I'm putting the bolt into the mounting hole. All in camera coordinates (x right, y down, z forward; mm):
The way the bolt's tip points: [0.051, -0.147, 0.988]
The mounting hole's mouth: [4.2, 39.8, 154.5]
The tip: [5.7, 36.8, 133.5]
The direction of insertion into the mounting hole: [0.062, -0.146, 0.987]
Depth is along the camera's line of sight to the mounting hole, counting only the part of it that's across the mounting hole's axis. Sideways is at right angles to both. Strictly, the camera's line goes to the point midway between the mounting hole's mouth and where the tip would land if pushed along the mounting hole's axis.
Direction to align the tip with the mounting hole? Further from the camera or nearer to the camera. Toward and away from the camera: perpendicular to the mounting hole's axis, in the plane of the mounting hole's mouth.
Further
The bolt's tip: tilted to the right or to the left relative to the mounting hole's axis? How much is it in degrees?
Left, 1 deg
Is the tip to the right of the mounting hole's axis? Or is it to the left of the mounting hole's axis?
Right
